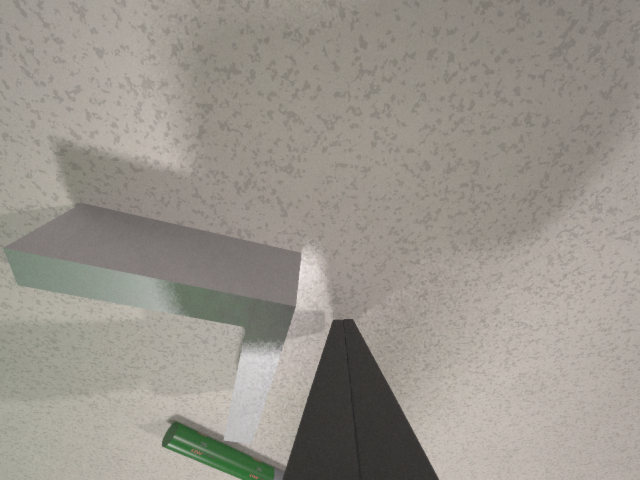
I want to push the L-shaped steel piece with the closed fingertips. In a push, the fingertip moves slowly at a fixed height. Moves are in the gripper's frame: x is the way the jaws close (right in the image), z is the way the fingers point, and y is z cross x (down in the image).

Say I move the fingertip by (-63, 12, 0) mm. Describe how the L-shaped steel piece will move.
It slides, and turns clockwise by about 25° (seen from above).
